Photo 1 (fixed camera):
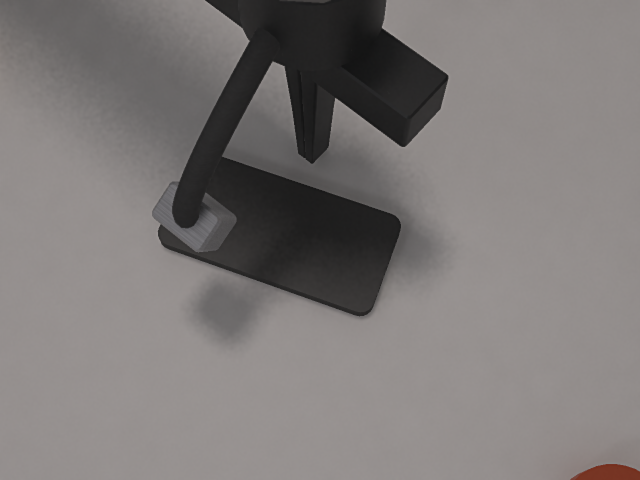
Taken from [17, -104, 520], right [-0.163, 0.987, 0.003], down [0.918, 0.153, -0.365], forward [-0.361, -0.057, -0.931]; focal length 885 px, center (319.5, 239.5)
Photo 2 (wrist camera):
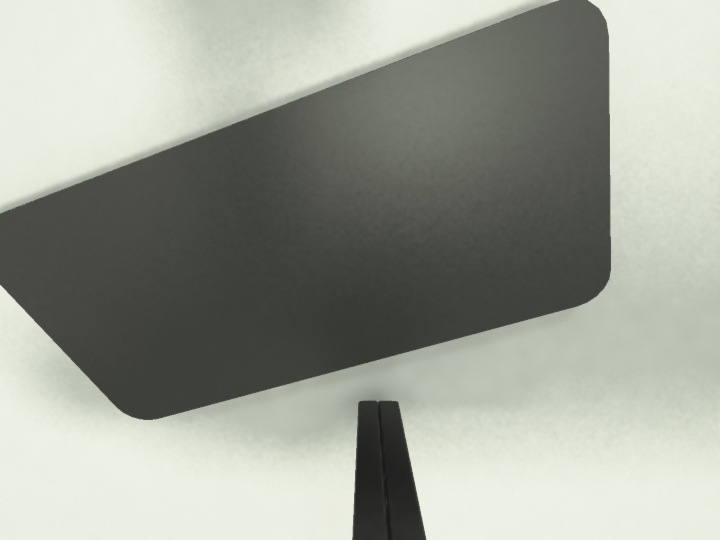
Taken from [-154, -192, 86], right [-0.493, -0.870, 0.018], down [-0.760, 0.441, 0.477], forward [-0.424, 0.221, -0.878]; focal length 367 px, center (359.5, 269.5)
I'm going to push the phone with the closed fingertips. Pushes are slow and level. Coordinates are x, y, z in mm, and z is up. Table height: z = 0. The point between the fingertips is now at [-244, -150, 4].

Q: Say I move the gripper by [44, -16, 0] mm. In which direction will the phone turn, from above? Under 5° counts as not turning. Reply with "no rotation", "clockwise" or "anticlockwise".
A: anticlockwise

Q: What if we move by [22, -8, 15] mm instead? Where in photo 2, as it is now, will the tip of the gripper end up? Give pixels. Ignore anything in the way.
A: [366, 403]

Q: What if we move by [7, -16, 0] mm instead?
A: [410, 383]
